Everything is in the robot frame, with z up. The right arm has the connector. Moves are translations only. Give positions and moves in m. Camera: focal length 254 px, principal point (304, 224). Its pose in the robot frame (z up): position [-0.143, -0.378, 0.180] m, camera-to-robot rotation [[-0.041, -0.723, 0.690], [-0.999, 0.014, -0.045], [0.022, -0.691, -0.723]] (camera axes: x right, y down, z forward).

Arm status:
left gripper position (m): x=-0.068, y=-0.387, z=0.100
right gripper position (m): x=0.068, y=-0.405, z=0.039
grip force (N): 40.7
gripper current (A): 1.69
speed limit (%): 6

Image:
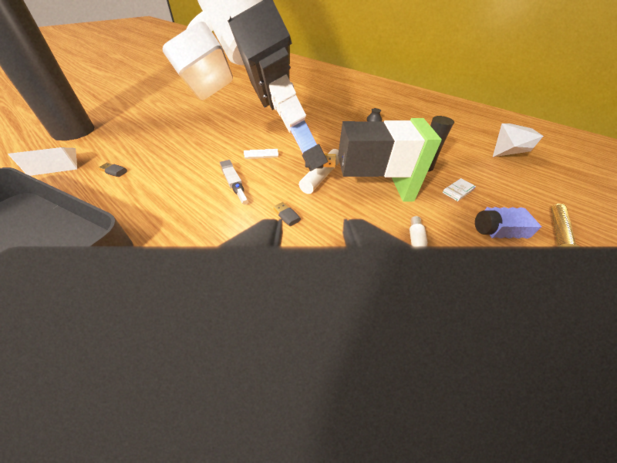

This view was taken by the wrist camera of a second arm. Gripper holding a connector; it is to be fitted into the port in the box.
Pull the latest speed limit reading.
6%

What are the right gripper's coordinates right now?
x=0.068, y=-0.405, z=0.039
